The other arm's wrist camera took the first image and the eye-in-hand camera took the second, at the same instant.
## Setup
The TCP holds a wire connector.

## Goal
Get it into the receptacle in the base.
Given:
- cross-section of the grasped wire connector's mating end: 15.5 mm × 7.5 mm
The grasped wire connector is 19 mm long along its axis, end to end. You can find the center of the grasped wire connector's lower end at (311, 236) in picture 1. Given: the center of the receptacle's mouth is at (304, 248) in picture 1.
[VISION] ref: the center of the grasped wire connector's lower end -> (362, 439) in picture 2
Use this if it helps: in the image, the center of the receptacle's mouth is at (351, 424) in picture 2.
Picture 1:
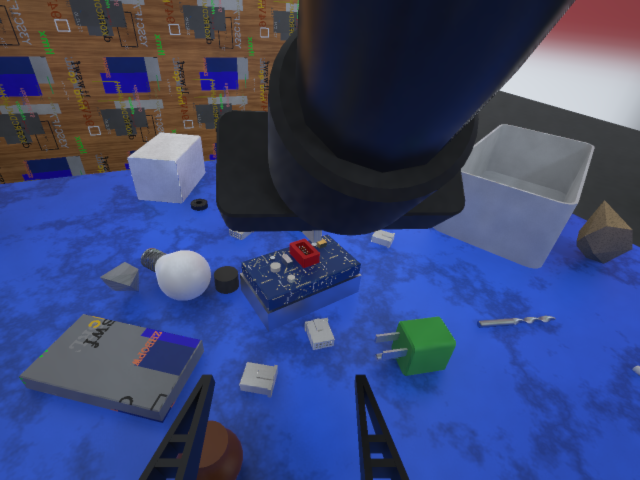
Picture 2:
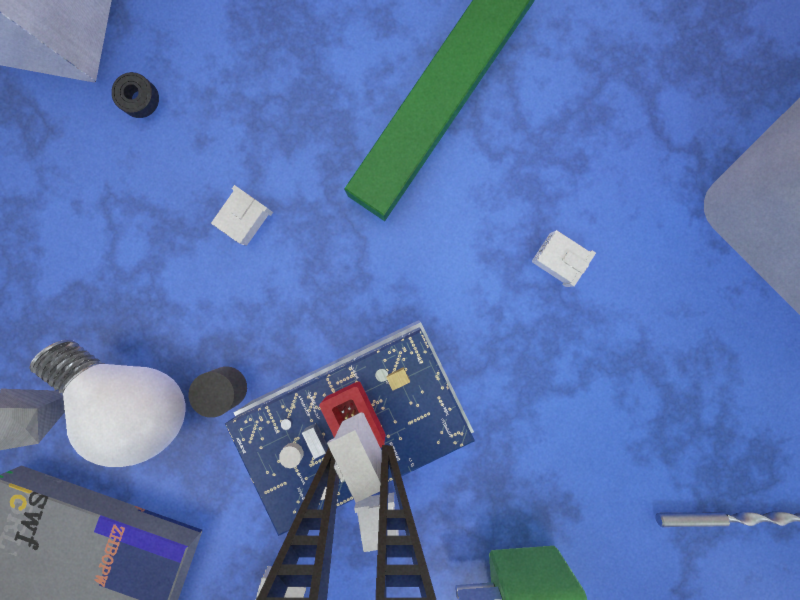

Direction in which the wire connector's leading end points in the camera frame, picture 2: [0.00, 0.01, 1.00]

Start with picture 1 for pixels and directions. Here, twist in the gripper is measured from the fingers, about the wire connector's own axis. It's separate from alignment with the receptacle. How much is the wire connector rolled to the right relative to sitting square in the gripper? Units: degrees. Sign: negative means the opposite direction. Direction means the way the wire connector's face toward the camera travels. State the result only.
+26
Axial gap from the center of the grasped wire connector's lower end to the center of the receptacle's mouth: 11.3 mm
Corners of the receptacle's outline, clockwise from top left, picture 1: (294, 244), (303, 241), (314, 252), (305, 255)
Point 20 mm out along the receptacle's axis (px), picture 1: (305, 226)

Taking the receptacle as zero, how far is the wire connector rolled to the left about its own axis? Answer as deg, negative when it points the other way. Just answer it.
0

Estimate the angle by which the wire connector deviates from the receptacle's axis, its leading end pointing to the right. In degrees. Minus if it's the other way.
0
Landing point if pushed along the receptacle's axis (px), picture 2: (366, 427)
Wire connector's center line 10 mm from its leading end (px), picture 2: (359, 452)

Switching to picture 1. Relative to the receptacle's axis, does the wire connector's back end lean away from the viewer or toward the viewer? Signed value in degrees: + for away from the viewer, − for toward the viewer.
0

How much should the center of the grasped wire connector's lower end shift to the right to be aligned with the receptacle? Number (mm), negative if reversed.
-4.9

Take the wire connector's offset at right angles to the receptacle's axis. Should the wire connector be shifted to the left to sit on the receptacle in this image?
Yes
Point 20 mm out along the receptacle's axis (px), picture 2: (342, 447)
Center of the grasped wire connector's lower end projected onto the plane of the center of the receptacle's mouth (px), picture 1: (310, 248)

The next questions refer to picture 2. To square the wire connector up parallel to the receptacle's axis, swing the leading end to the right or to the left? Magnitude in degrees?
0°
